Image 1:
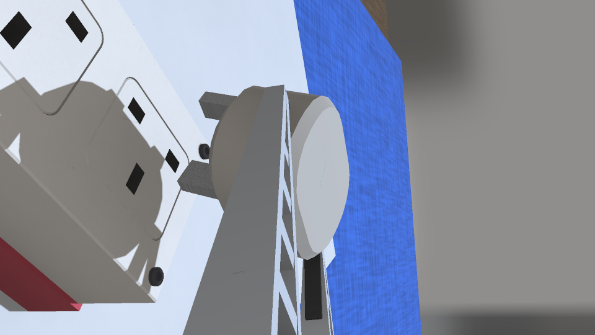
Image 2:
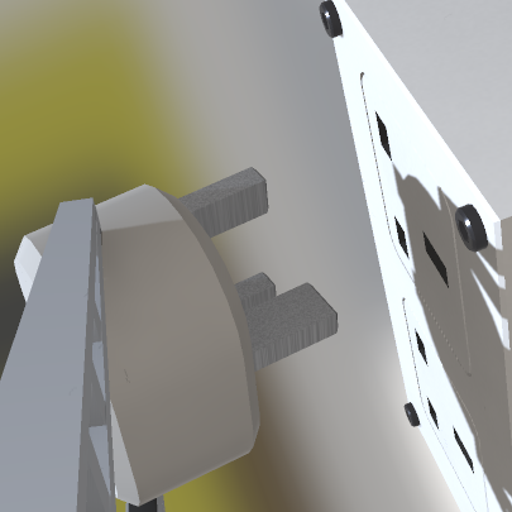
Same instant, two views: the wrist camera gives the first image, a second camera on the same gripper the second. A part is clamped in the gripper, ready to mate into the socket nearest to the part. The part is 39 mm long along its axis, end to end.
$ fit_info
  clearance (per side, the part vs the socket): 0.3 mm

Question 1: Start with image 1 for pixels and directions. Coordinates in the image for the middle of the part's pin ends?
(199, 155)
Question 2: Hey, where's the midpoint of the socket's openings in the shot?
(144, 159)
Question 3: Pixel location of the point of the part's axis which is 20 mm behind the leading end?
(260, 168)
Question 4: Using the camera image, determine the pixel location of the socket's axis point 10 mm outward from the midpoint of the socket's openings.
(173, 156)
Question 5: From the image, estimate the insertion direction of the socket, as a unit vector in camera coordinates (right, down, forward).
[-0.93, 0.10, 0.36]
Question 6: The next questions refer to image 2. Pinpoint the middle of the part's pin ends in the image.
(298, 276)
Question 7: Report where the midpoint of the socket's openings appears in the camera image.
(416, 227)
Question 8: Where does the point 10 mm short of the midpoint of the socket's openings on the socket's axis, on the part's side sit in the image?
(352, 251)
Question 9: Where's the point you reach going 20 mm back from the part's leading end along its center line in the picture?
(182, 329)
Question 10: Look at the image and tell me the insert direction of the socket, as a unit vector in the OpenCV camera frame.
[0.93, -0.35, -0.12]
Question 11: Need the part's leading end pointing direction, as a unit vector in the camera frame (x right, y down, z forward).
[0.90, -0.41, 0.15]
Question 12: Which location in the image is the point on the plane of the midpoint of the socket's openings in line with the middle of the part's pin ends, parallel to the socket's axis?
(418, 231)
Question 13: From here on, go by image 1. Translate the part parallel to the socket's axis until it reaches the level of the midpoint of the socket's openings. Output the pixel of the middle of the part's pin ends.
(143, 162)
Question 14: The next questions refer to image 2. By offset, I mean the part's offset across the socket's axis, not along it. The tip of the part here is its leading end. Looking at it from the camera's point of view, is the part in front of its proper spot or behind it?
front
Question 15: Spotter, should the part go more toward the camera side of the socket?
No
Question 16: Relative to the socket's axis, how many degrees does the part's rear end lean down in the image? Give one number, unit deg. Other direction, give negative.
4
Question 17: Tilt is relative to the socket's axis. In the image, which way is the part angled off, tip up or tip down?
Tip up
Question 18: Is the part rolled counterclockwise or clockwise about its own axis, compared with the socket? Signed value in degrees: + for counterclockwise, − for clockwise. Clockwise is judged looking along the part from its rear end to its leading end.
-1
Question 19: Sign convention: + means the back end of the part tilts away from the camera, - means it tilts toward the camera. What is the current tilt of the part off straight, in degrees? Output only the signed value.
-16
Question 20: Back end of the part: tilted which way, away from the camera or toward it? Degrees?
Toward the camera, 16°
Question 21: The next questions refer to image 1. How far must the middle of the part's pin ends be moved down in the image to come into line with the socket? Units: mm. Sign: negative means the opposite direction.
-1
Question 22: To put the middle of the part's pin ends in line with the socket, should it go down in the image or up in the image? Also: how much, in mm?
1 mm up
